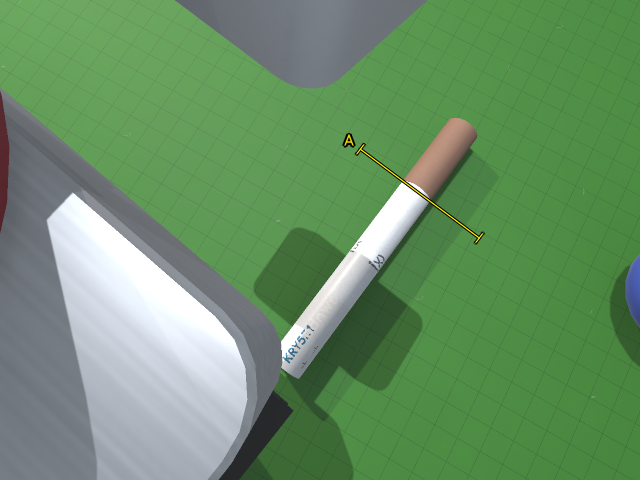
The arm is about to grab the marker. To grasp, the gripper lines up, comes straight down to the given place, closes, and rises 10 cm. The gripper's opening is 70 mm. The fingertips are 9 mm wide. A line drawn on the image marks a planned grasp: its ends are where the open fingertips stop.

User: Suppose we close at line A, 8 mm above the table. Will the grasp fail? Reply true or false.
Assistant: false
